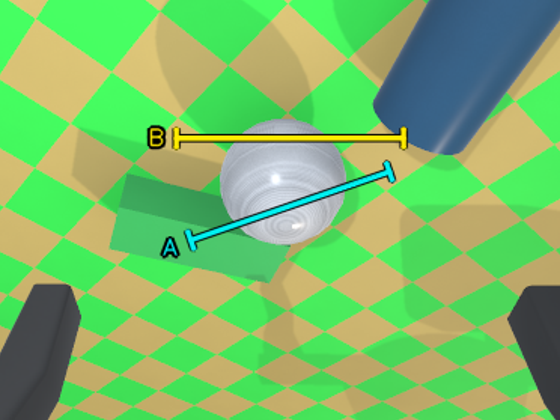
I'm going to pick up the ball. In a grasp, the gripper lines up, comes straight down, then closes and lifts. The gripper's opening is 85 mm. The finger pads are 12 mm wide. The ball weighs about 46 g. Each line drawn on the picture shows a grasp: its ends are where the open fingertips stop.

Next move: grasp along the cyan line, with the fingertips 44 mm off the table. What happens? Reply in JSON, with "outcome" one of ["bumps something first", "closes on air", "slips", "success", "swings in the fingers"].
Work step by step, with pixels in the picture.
Open fingertips: (190, 240) and (389, 171)
Way in: clear.
The fingers overlap it by 9 mm from their tips.
They meet a corner or a slope.
That's too steep for friction to hold.
Answer: {"outcome": "slips"}
